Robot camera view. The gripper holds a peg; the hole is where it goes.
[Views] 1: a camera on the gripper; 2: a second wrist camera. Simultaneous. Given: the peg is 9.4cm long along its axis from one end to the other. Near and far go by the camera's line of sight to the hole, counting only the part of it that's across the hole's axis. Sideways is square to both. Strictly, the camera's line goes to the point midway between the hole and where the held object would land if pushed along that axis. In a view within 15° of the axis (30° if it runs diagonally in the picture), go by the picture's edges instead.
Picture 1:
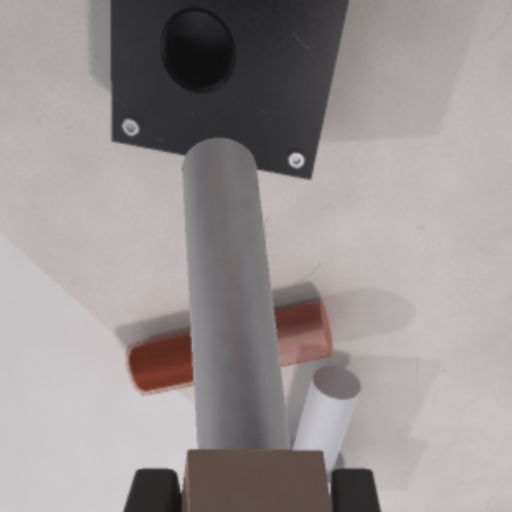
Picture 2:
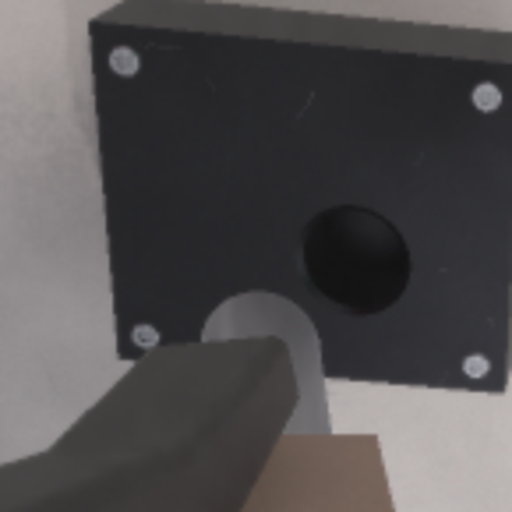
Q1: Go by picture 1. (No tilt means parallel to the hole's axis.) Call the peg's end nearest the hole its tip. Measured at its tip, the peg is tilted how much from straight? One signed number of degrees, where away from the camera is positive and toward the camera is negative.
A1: -12°

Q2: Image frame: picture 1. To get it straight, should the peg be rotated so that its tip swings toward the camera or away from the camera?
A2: Away from the camera

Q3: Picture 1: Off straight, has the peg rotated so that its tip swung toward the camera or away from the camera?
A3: Toward the camera

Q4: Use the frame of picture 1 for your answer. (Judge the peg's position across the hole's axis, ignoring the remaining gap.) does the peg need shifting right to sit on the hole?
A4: no

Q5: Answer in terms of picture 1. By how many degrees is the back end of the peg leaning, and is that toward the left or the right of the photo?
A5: 10°, toward the right.

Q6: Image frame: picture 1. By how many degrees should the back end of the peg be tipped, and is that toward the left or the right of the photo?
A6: 10°, toward the left.

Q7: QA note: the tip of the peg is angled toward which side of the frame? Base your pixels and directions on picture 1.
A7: Left
